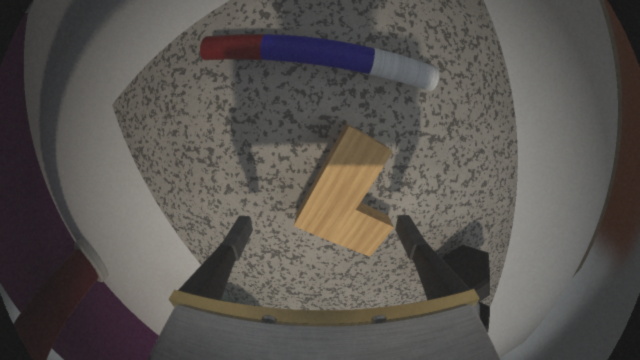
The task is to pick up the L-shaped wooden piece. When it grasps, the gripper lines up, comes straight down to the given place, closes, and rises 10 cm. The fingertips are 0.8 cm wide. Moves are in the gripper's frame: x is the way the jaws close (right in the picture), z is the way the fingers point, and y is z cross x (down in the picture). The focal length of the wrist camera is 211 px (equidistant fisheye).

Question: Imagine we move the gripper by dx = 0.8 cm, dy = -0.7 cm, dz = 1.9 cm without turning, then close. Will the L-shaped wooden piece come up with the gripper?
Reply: Yes

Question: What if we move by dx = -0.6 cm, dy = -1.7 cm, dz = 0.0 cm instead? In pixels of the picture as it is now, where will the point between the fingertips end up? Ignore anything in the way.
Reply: [312, 199]
